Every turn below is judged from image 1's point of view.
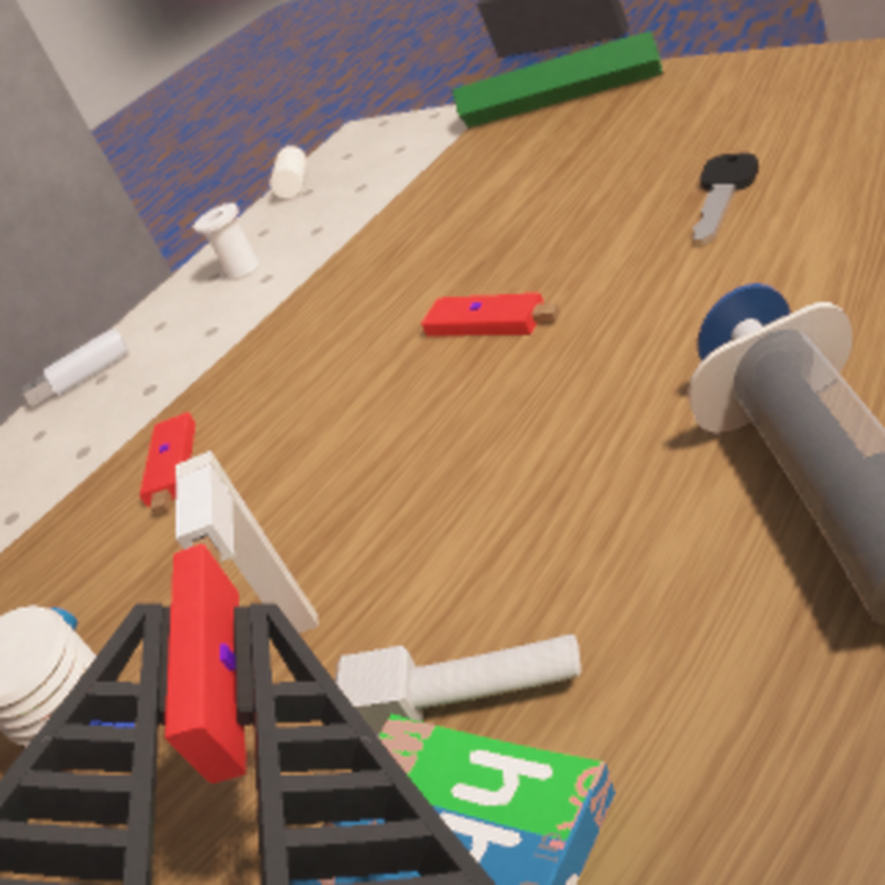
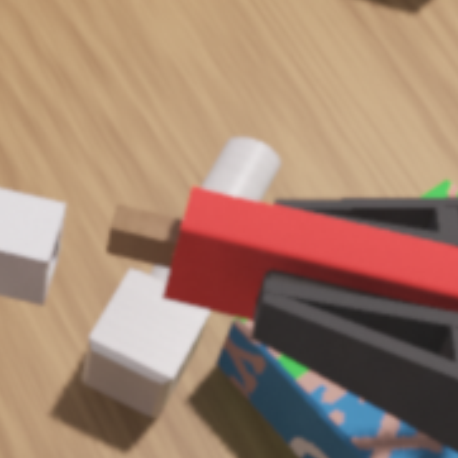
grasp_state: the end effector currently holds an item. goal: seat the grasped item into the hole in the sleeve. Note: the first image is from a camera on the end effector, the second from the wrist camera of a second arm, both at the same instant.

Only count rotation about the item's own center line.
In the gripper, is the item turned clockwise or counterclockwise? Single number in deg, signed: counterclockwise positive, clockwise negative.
27.3

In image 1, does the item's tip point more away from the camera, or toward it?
away
